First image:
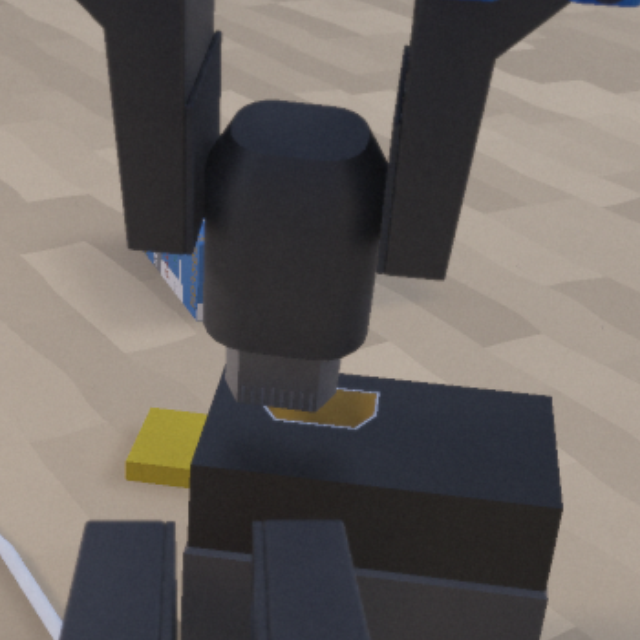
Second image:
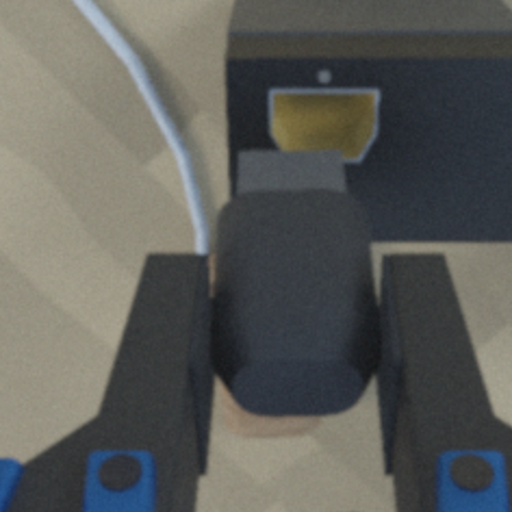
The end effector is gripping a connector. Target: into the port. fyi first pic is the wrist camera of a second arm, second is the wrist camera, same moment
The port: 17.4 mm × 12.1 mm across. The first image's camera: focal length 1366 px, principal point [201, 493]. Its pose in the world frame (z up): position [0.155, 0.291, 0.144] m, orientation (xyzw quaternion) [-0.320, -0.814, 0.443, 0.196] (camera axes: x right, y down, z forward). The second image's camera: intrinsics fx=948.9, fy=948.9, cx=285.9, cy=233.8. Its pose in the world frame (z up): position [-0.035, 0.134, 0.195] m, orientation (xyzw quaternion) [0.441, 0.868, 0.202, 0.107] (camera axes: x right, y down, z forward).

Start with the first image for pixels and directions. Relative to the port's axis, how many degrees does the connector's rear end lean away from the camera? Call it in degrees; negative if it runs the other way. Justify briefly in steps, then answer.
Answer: If it were straight, the connector would be seen about 63° from end-on
It's seen about 46° from end-on
Its rear end leans 63 - 46 = 17° toward the camera, so its tip points away from the camera
=> -17
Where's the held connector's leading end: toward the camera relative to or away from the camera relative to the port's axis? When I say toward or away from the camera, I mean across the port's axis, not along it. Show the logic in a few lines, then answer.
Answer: The first image: tip at [281, 382], port at [319, 405]
The second image: tip at [290, 176], port at [323, 126]
Let g be the gap along the axis, d the offset away from the first image's camera, and s the offset to the right in the first image
s ≈ -6.1 mm
In the first image it looks 3.0 mm out along the axis: 0.88 g + 0.47 d + 0.01 s = 3.0
In the second image it looks 7.9 mm out along the axis: 0.34 g - 0.94 d + 0.02 s = 7.9
Solving: g = 6.7 mm, d = -6.1 mm
=> toward
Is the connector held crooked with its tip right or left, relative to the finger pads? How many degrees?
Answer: left, 1°
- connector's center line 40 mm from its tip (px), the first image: [298, 158]
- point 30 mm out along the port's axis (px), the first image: [336, 223]
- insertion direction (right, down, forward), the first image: [-0.04, 0.85, 0.53]
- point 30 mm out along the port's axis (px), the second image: [329, 199]
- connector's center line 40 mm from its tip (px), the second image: [296, 363]
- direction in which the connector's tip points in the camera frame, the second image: [-0.02, -0.68, 0.73]
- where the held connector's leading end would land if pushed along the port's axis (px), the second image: [290, 161]
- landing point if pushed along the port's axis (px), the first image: [278, 420]
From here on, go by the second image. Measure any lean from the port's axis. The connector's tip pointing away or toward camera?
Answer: toward
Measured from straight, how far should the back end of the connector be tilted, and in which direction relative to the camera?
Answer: 17°, toward the camera
